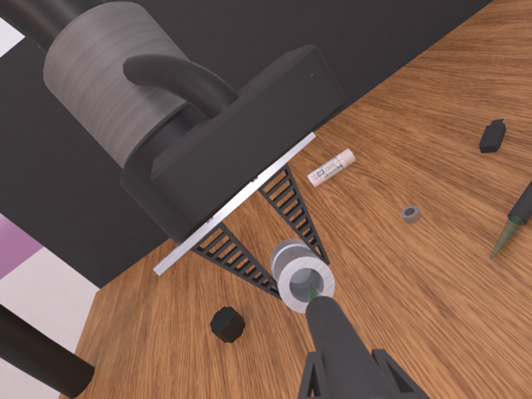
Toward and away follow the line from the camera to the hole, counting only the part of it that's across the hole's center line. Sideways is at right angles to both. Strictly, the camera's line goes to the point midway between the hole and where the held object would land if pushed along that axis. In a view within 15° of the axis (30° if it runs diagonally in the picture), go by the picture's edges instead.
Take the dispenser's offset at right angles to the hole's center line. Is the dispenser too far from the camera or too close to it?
Too far from the camera, by 1.0 mm.
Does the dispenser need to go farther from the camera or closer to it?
Closer to the camera, by 1.0 mm.
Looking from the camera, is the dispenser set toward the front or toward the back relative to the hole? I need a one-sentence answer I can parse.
It is set toward the back.
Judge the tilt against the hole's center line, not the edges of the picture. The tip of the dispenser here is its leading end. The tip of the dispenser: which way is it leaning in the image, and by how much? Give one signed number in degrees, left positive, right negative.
-2°
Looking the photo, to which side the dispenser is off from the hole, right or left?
Right
